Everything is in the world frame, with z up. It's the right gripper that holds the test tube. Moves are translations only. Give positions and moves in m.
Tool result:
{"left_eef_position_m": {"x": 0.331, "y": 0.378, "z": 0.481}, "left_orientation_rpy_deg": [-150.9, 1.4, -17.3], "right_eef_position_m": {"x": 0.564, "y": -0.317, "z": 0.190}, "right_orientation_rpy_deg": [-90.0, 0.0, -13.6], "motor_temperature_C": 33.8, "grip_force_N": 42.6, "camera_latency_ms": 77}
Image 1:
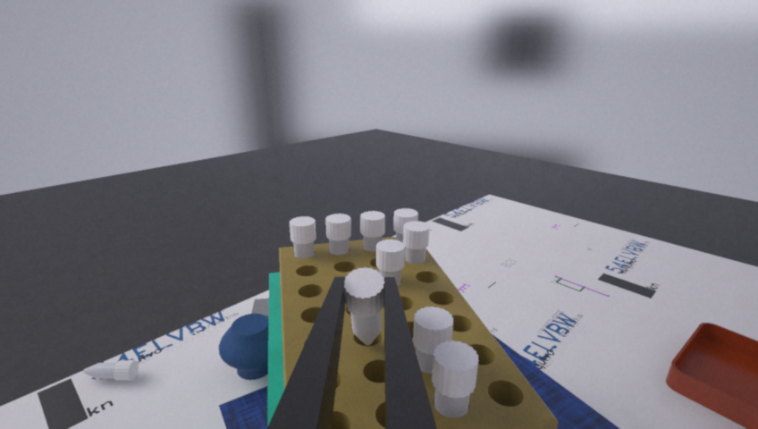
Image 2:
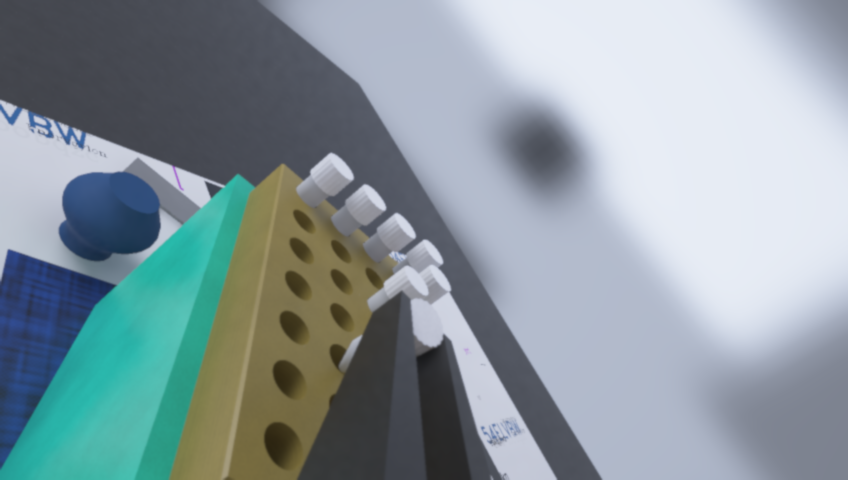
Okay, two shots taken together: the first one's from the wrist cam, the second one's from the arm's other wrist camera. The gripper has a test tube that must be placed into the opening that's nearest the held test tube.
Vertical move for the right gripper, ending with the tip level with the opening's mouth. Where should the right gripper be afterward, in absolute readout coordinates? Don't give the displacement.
{"x": 0.564, "y": -0.317, "z": 0.189}
